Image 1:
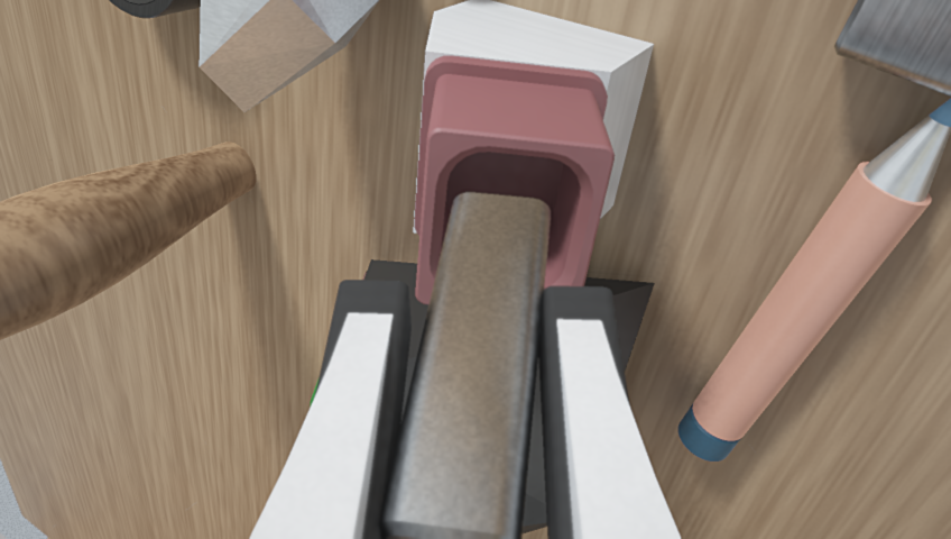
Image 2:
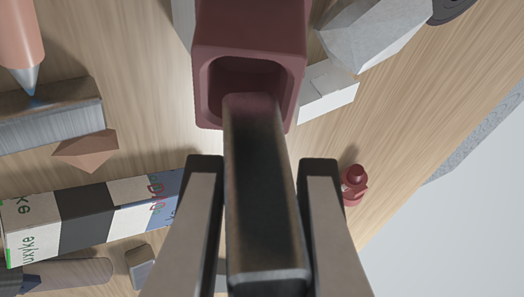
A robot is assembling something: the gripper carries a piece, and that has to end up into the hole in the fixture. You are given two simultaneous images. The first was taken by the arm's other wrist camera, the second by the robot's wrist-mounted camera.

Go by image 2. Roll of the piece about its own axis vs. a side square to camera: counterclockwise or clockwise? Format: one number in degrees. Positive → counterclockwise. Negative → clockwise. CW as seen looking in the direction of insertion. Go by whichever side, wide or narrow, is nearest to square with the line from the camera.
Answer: -4

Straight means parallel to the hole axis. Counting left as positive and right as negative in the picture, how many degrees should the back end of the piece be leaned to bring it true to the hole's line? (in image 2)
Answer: 6°

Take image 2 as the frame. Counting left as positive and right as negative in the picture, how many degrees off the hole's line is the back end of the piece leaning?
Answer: -6°

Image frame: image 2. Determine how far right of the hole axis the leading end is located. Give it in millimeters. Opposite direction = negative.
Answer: 1.5

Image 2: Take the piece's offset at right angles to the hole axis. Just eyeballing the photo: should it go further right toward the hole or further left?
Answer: It should go further left.

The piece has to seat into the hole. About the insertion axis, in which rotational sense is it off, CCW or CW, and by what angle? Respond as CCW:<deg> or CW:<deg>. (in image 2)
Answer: CCW:5

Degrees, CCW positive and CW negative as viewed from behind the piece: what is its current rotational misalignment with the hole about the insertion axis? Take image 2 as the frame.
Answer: 5°

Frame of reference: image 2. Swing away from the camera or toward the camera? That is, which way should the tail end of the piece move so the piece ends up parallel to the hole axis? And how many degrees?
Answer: 12 degrees away

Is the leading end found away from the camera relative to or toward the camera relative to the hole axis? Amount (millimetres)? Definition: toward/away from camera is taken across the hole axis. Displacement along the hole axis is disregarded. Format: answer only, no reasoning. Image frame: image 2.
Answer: 2.1 mm away
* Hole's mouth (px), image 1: (508, 232)
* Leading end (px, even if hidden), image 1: (500, 238)
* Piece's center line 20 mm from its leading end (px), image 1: (483, 348)
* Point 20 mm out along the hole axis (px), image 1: (512, 313)
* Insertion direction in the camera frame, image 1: [0.01, -0.57, 0.82]
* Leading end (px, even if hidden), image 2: (250, 118)
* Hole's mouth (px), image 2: (245, 97)
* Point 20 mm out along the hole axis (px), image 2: (240, 162)
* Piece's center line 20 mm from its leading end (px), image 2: (256, 177)
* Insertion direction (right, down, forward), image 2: [0.03, -0.83, 0.56]
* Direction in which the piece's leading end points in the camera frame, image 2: [-0.09, -0.69, 0.71]
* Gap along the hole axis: 5.3 mm
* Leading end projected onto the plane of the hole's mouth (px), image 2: (251, 102)
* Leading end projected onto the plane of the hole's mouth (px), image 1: (499, 219)

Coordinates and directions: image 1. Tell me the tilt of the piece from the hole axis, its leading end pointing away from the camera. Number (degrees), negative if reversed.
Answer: -11

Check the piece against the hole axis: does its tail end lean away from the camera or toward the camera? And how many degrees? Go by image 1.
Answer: 11 degrees away
